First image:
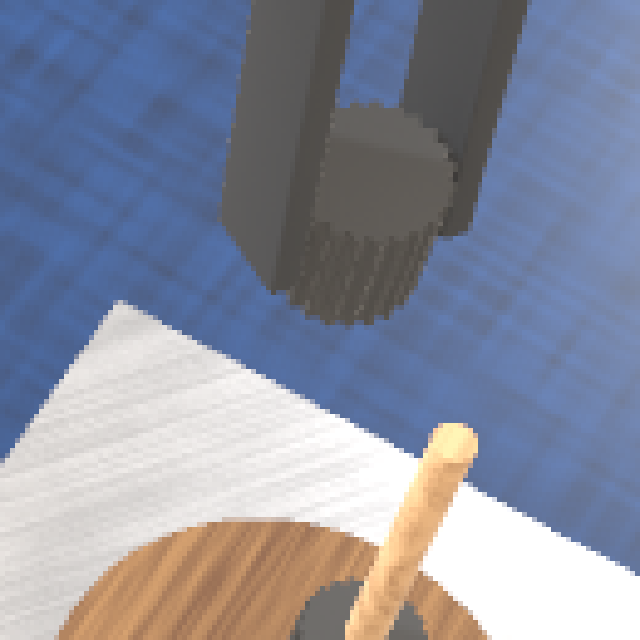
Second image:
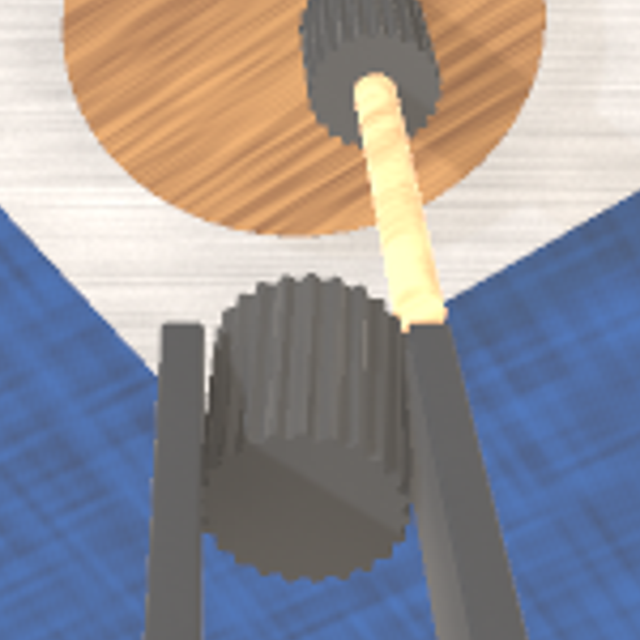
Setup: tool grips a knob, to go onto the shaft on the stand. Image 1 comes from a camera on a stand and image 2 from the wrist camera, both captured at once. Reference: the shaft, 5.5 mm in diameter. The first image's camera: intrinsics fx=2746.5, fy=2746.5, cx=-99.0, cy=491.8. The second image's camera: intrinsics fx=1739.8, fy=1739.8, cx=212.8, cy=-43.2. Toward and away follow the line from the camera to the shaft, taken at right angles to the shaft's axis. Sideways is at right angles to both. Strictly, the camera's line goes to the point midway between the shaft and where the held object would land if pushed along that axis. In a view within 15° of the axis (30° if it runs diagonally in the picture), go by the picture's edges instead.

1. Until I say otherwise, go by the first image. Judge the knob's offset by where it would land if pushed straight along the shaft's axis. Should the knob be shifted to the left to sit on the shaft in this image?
No

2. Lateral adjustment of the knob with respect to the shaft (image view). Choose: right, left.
Right

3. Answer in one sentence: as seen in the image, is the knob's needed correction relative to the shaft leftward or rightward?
Its needed correction is rightward.

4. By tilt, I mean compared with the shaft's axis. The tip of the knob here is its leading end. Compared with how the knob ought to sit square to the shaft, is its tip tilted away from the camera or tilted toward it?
Away from the camera
